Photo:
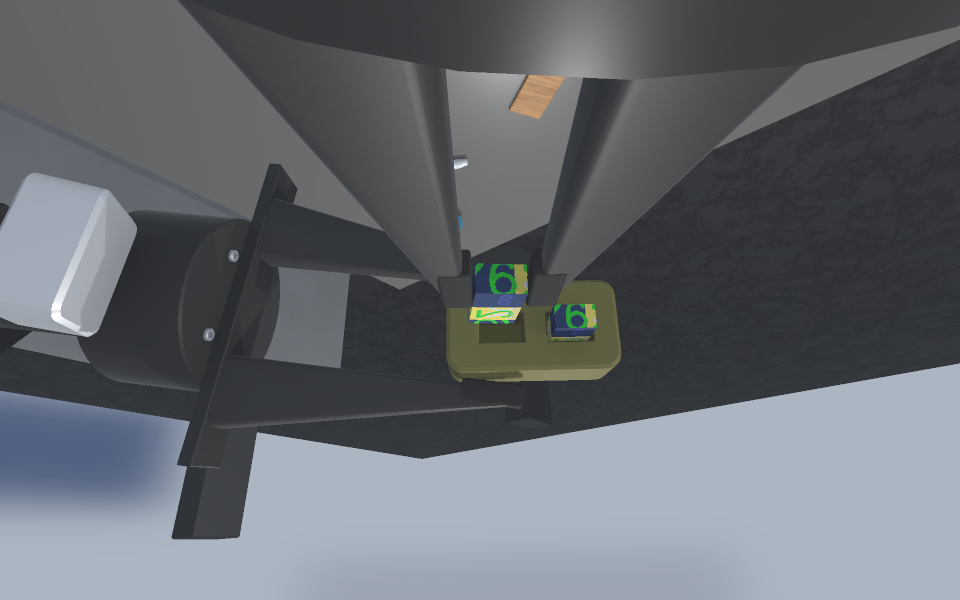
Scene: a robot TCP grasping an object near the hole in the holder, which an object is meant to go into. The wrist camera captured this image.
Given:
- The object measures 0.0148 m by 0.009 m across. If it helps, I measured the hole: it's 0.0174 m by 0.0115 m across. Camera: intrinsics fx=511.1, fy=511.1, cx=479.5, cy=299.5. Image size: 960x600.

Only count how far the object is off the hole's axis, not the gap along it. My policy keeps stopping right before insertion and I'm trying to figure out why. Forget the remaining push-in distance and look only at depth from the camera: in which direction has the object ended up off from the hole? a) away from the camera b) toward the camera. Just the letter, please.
b
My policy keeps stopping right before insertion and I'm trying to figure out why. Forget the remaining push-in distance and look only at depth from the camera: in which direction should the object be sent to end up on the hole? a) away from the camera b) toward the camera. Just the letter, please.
a
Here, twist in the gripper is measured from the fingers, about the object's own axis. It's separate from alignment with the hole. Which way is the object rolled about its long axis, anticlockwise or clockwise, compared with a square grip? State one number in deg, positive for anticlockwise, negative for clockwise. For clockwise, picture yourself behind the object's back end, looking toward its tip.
0
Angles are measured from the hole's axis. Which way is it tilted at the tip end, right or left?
left
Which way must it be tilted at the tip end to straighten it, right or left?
right
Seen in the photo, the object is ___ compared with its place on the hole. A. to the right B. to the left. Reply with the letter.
B
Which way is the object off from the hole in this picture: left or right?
left
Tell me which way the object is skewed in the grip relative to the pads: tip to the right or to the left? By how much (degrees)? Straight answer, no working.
Left, 5 deg
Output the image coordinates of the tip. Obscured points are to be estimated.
(490, 310)
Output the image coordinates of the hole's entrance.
(501, 327)
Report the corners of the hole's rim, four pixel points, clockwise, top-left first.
(478, 313), (523, 312), (525, 341), (479, 342)
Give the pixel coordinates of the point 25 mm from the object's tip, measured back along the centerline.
(500, 282)
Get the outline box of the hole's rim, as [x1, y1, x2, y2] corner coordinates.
[478, 312, 525, 342]
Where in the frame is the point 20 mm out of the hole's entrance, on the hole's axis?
(503, 310)
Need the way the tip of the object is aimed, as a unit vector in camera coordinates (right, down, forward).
[-0.09, 0.34, 0.94]
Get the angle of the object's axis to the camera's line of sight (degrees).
20 deg
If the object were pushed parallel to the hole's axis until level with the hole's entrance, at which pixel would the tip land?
(489, 333)
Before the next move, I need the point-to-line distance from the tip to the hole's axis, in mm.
5.1 mm
